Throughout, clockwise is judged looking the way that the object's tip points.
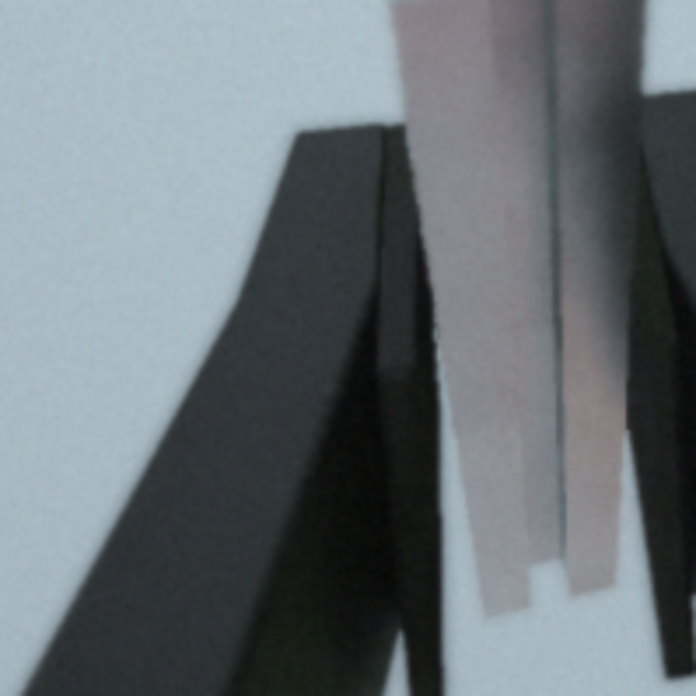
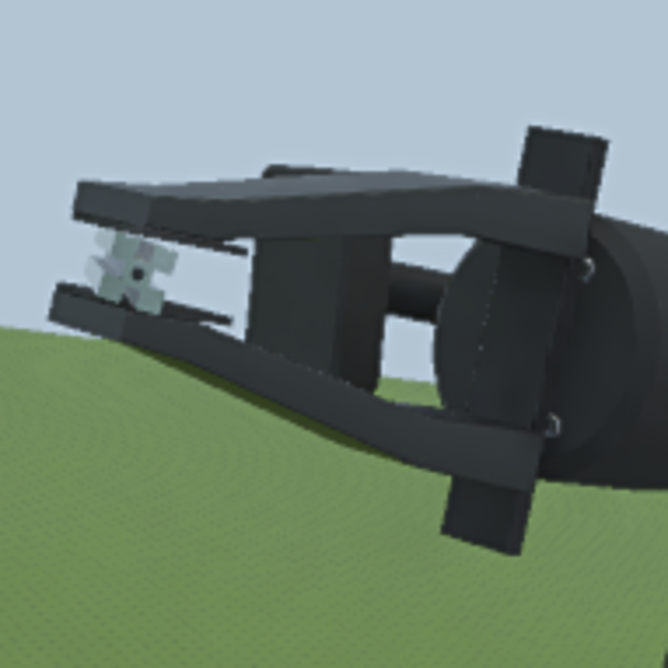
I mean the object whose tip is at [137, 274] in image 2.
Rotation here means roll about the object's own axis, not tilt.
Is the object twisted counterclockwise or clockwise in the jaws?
Counterclockwise
